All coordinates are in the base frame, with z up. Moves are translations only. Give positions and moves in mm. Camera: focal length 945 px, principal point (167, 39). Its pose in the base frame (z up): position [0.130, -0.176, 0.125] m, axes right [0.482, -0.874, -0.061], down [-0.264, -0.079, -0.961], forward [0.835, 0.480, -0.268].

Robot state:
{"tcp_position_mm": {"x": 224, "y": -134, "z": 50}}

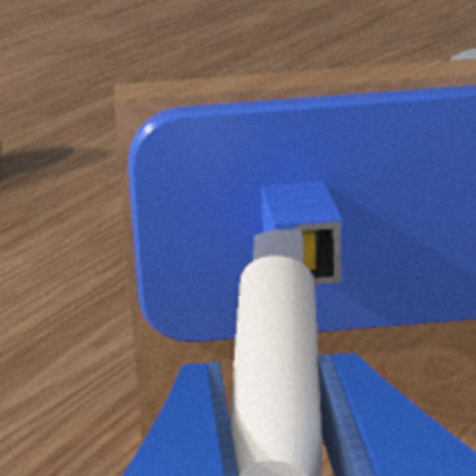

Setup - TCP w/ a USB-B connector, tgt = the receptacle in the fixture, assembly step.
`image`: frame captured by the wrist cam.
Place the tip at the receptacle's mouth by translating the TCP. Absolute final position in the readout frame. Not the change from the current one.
{"x": 229, "y": -137, "z": 47}
